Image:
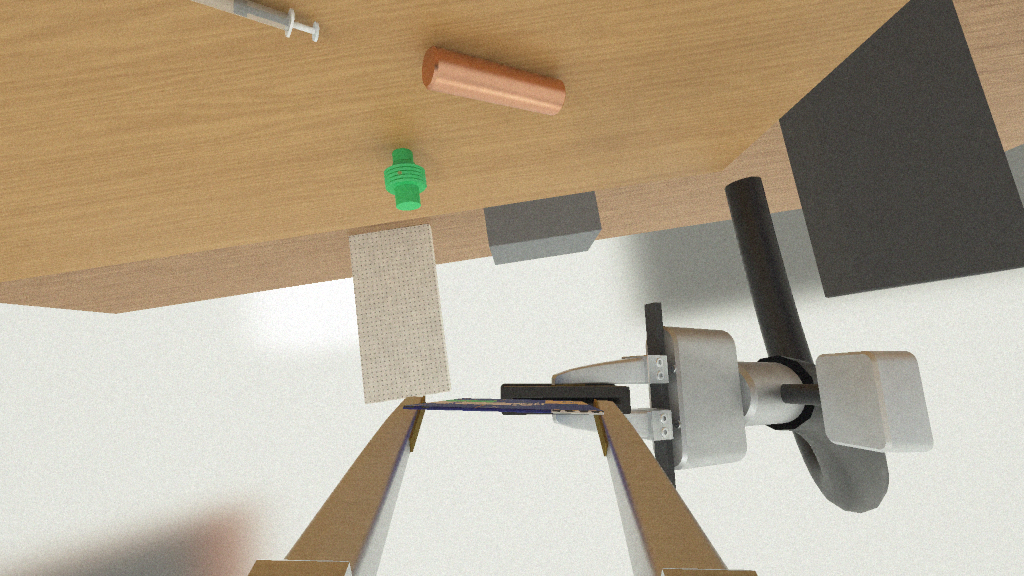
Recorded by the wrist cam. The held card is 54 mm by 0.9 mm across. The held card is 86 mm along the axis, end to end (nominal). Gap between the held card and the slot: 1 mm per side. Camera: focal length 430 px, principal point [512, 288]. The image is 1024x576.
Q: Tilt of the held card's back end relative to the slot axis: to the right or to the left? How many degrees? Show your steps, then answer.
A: Leading end at [521, 400]
50 mm back along its center line: [512, 404]
If it were straight, that would be at [524, 407]
The difference has a component of 12.4 px to the left
At about 2.87 px/mm, that's 12.4 / 2.87 = 4.3 mm
Its back end leans asin(4.3 / 50) = 5° that way, so its leading end points to the right
Answer: 5 deg left
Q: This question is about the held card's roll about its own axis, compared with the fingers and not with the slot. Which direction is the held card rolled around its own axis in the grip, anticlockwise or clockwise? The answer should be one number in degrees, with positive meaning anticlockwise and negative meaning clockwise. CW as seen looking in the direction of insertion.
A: 0
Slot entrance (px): [566, 400]
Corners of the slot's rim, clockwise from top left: [512, 397], [619, 397], [619, 403], [512, 403]
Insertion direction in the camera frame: [0.00, 0.21, 0.98]
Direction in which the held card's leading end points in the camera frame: [0.08, 0.22, 0.97]
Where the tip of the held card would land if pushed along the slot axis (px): [520, 398]
